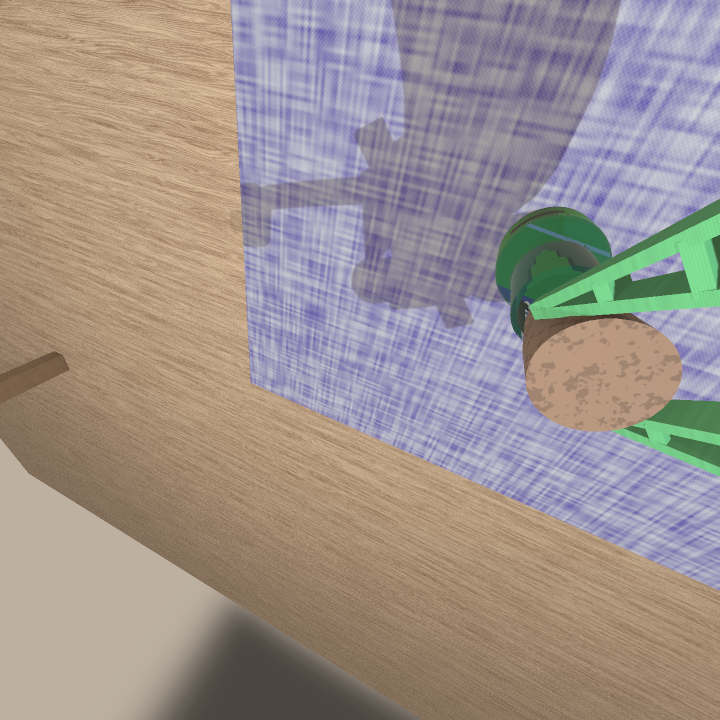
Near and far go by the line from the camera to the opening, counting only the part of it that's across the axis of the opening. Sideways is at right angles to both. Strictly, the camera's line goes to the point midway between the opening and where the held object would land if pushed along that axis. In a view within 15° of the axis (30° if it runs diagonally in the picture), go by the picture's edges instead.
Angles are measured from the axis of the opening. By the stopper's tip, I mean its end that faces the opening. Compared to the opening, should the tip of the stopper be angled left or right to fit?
Right.

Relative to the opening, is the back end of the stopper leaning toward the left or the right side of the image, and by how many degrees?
Toward the right side, 5 degrees

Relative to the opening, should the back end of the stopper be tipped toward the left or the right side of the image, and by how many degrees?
Toward the left side, 5 degrees

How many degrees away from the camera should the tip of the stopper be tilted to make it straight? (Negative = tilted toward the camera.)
-4°

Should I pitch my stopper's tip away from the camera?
No.
